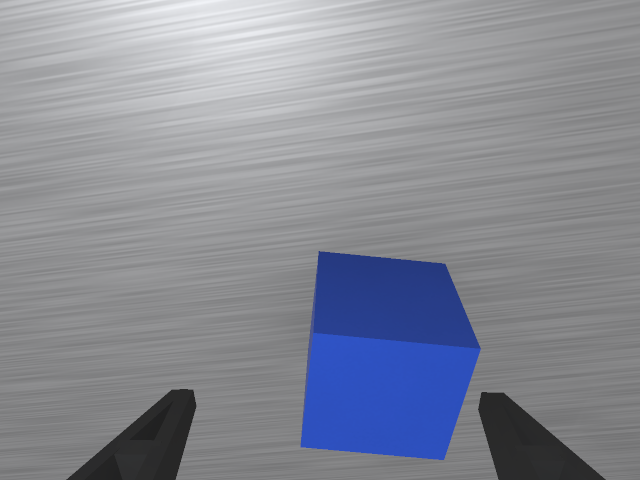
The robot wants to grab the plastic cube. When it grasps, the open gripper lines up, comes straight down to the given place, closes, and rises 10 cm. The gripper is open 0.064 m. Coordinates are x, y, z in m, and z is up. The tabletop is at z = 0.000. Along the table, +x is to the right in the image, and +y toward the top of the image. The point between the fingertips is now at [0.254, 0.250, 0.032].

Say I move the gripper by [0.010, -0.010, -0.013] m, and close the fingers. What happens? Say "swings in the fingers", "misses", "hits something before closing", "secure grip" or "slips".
secure grip

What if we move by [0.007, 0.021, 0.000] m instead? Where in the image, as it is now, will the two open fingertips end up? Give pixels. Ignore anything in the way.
[216, 324] and [531, 326]

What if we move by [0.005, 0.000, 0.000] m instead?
[217, 398] and [503, 401]

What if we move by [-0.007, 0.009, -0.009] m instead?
[170, 340] and [443, 342]

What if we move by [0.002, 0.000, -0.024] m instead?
[224, 330] and [462, 332]

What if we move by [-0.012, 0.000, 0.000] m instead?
[141, 396] and [424, 399]
